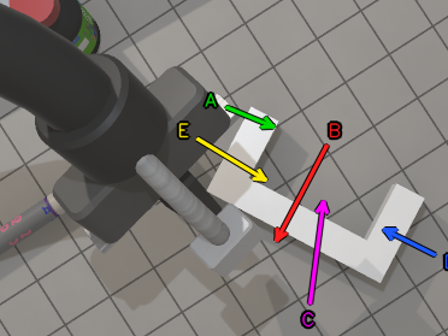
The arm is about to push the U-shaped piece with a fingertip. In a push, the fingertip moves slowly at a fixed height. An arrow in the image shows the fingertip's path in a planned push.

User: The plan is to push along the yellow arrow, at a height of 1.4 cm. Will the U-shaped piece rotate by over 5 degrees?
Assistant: No
